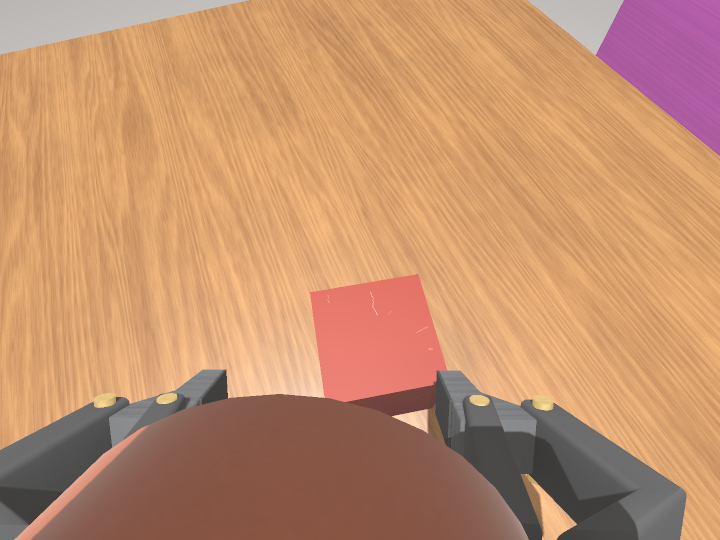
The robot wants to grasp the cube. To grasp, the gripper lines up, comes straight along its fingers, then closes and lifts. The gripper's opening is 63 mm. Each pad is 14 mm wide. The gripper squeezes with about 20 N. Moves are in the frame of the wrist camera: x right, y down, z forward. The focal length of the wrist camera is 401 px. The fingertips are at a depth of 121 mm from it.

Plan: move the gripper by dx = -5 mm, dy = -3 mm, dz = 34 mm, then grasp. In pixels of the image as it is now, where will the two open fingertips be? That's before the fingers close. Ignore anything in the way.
[243, 355] and [406, 356]

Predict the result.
A finger hits the cube on the way in.

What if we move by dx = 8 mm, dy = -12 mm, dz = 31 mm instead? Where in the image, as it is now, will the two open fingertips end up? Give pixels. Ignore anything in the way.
[275, 335] and [441, 335]

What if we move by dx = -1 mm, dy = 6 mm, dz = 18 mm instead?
[243, 391] and [424, 392]

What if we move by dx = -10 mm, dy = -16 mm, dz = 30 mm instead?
[226, 324] and [394, 324]

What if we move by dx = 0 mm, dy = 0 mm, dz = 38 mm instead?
[259, 362] and [417, 363]

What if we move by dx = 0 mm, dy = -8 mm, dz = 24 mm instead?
[249, 350] and [423, 350]

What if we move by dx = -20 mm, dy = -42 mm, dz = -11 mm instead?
[141, 251] and [368, 252]

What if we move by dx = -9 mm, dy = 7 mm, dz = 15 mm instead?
[215, 397] and [400, 398]

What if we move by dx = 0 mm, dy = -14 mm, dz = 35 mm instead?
[257, 327] and [418, 328]
